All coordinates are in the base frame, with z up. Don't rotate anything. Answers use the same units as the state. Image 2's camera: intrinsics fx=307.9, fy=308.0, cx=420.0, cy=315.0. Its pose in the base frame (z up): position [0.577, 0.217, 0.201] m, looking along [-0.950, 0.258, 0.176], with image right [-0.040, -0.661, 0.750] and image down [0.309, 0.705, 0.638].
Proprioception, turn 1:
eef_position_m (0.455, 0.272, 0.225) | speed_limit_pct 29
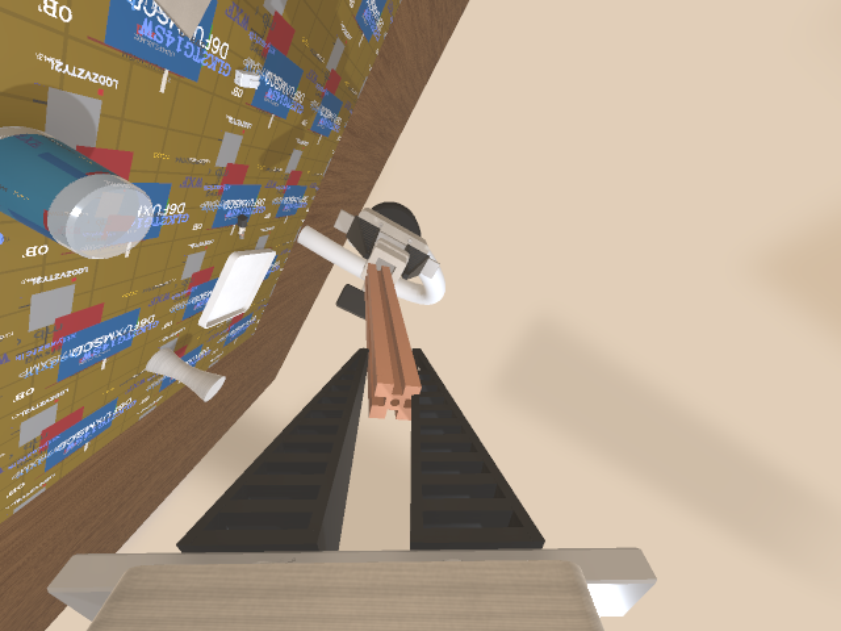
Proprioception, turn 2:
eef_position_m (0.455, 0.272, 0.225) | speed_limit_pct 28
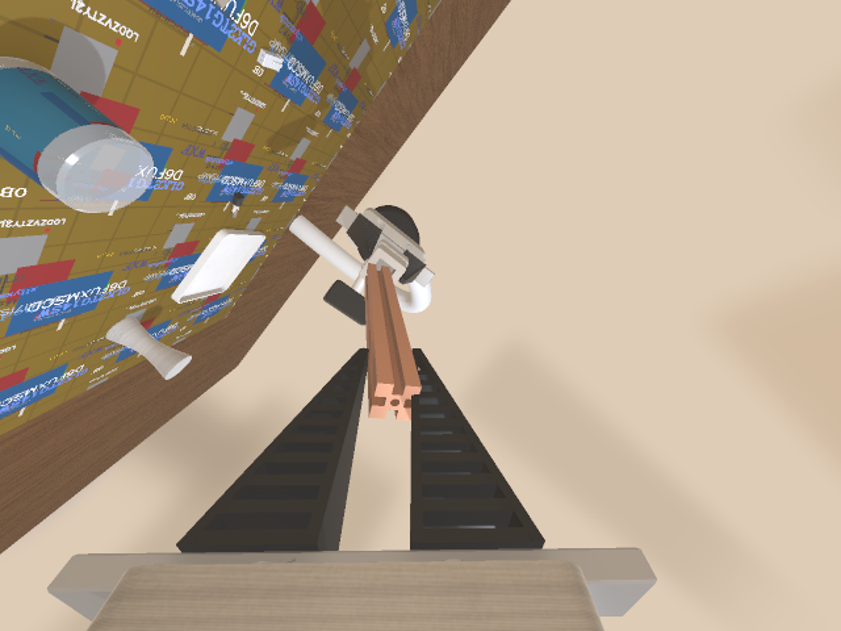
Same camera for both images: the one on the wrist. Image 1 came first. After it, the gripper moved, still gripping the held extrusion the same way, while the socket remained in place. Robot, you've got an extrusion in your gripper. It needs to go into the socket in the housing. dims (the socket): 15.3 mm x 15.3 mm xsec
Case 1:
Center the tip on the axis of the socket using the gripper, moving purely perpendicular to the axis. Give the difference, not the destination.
(0.000, 0.001, 0.003)
